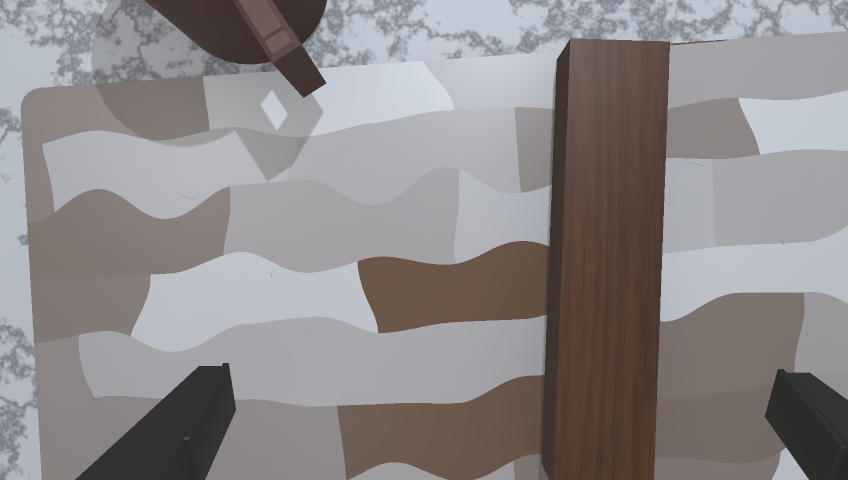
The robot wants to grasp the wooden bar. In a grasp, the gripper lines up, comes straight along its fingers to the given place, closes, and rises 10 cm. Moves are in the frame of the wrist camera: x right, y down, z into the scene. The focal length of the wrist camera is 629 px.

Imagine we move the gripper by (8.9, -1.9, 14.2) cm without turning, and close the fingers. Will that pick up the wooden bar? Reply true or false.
true

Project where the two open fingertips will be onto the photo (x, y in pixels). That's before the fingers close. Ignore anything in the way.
(540, 265) and (796, 266)

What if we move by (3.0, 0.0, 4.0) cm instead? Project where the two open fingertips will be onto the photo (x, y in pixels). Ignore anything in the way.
(390, 351) and (799, 355)

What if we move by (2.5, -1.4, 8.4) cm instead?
(380, 286) and (705, 289)

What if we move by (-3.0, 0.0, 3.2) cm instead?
(152, 357) and (581, 362)

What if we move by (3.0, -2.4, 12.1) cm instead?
(401, 256) and (678, 258)

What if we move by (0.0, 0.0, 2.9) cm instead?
(268, 359) and (705, 363)

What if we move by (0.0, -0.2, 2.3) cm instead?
(261, 356) and (717, 361)
